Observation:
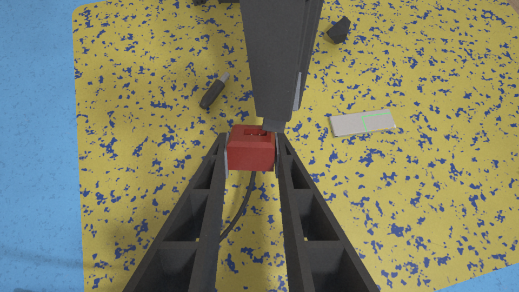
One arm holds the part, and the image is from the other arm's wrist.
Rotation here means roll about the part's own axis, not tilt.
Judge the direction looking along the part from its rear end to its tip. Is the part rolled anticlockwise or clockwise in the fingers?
Anticlockwise
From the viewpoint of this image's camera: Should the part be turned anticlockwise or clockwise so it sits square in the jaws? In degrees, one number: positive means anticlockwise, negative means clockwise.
-21
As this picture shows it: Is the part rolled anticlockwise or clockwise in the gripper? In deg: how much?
Anticlockwise, 21 degrees
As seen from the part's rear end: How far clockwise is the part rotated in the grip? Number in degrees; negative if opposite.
-21
